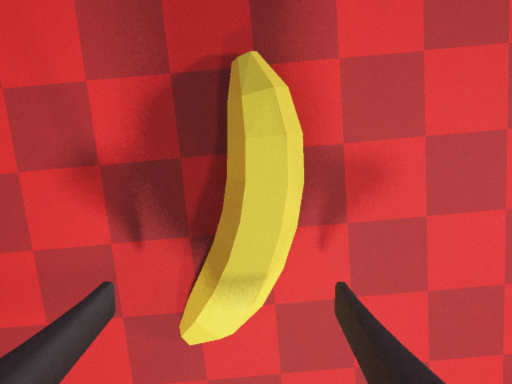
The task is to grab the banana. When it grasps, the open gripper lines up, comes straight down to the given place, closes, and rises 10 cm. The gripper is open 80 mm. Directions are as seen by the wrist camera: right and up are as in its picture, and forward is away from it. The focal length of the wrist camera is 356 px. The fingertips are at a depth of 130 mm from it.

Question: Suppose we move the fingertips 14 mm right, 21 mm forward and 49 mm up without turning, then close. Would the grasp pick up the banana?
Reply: Yes

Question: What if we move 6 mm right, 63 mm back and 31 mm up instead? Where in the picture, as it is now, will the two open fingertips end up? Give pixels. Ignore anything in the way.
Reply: (13, 229) and (439, 230)

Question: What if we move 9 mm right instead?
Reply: (140, 298) and (359, 298)

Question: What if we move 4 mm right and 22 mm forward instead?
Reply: (143, 281) and (331, 282)

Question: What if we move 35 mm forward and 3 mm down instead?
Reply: (144, 281) and (318, 281)

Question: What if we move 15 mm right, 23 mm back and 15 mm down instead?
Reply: (134, 370) and (401, 369)

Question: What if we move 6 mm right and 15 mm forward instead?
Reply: (145, 286) and (342, 286)
